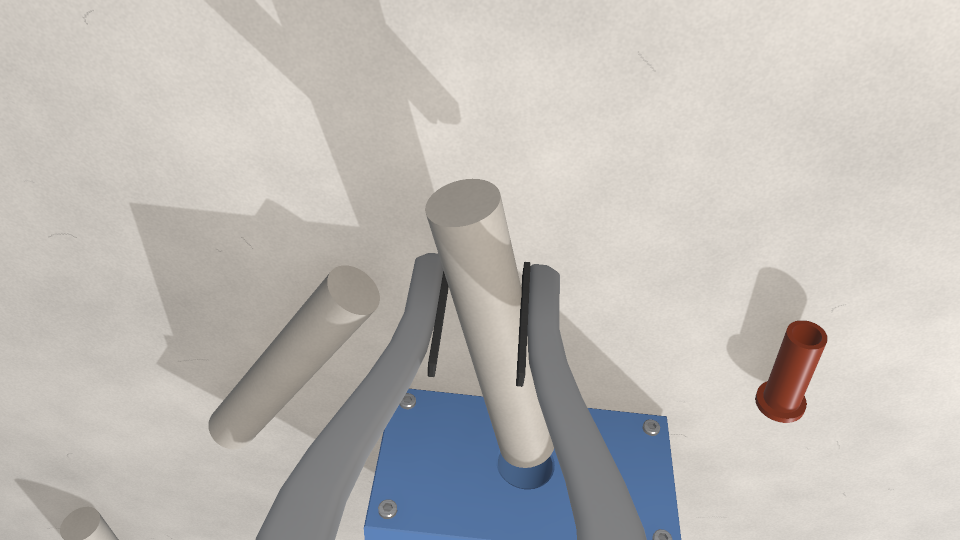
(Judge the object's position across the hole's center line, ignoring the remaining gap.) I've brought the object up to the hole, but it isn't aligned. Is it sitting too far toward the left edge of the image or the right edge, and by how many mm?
The left edge, 0.6 mm

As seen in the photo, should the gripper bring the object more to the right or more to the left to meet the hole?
It should bring it more to the right.

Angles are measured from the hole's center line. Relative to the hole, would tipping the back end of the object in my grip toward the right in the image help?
Yes

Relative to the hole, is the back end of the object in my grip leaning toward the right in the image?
No

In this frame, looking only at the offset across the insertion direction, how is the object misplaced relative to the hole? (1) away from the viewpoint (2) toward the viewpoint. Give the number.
2
